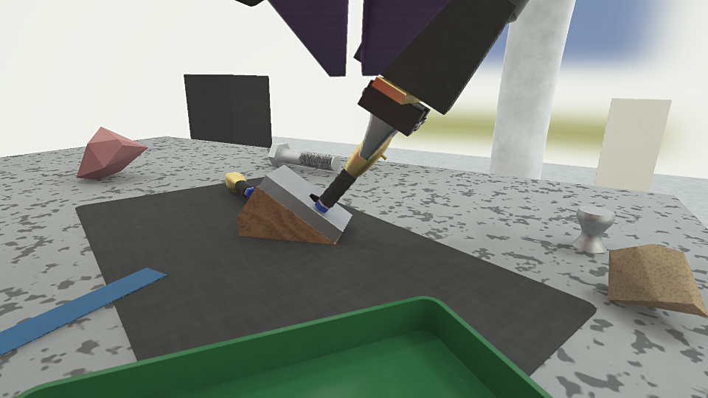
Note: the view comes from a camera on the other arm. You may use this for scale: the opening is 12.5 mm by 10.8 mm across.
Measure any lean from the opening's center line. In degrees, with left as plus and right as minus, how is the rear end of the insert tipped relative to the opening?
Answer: -5°

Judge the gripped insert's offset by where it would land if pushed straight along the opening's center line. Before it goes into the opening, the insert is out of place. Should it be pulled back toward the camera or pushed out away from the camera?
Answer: Pushed out

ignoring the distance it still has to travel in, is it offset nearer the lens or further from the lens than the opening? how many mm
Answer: nearer the lens, 10.8 mm

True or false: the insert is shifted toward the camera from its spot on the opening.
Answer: True

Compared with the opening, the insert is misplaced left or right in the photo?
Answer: Right

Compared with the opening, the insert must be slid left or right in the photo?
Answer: Left

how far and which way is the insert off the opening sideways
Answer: 6.6 mm right
